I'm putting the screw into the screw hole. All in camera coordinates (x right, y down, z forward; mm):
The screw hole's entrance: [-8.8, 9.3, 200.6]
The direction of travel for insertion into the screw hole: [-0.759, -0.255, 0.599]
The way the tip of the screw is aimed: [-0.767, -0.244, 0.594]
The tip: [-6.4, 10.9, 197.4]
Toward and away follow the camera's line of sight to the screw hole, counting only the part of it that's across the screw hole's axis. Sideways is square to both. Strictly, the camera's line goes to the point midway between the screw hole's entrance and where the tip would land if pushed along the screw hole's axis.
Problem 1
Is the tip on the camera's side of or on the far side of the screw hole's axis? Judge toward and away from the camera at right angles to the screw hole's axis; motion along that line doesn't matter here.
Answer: camera's side
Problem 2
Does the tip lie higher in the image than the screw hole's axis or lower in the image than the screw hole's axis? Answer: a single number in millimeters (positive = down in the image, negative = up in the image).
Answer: 0.8
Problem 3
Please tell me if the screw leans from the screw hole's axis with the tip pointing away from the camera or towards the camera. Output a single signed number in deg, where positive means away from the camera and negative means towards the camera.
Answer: 0
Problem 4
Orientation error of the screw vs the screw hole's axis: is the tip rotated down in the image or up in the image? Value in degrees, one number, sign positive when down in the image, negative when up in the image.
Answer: 1
